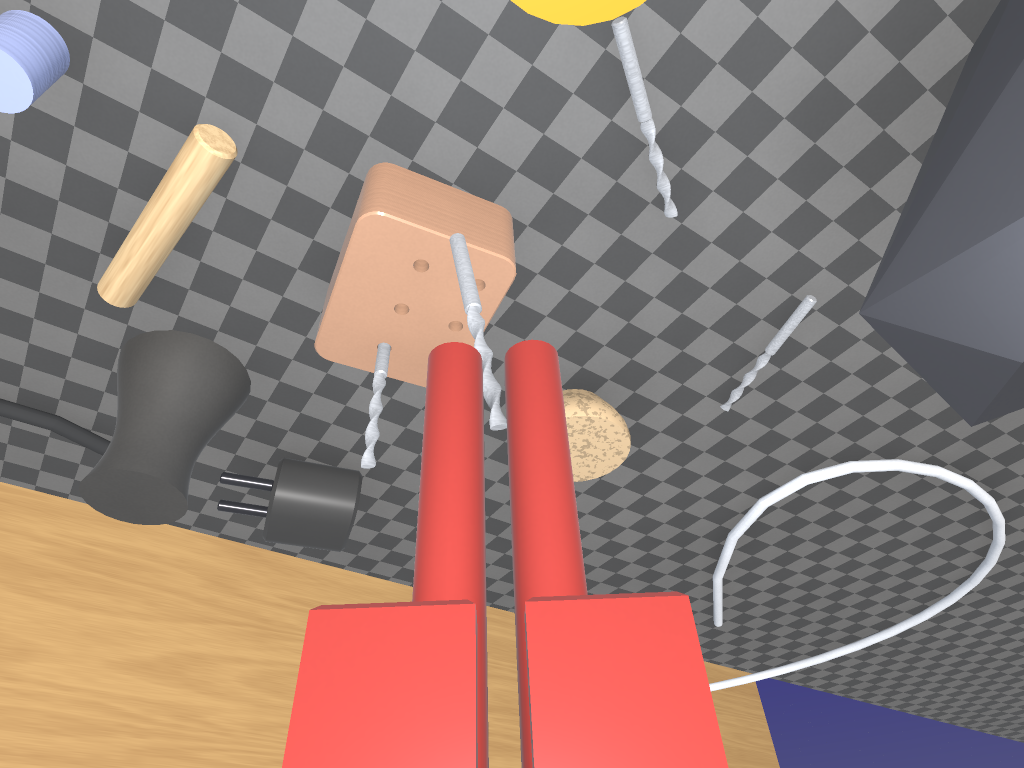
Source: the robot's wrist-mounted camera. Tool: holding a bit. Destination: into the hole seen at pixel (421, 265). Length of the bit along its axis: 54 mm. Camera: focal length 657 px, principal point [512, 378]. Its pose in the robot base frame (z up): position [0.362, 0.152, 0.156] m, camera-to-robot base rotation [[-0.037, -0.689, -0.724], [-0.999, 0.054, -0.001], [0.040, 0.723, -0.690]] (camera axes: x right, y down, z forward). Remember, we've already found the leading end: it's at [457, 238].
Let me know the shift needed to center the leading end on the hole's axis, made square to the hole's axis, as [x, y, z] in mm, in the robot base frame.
[-13.6, 10.4, 0.0]
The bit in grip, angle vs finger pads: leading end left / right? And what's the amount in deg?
left, 9°
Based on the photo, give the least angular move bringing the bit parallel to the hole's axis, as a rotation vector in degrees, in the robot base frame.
[-9, 2, 0]
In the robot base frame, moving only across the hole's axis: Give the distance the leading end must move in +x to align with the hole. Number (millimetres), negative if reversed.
-13.6
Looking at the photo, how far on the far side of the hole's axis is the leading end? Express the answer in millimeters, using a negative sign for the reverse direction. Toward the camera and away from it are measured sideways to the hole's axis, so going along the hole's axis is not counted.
-15.2
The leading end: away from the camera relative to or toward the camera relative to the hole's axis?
toward
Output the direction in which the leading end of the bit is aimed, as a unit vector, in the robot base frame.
[0.04, 0.15, -0.99]
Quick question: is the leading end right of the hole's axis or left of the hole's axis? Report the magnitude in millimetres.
right, 7.9 mm
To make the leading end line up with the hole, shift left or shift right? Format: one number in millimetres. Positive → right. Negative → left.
-7.9
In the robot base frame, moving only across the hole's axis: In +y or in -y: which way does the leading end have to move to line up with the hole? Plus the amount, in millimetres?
+y, 10.4 mm
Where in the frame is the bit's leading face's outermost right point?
[464, 238]
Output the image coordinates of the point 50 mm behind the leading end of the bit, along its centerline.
[496, 411]
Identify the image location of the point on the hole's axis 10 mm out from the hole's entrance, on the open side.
[418, 291]
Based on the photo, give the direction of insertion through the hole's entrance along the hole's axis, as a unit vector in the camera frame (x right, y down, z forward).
[-0.04, -0.72, 0.69]
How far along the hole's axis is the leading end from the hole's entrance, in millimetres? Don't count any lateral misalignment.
9.3 mm
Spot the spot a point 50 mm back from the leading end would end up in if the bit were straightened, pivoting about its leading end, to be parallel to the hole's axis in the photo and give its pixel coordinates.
[451, 408]
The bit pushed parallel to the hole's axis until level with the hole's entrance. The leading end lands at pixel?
[457, 215]
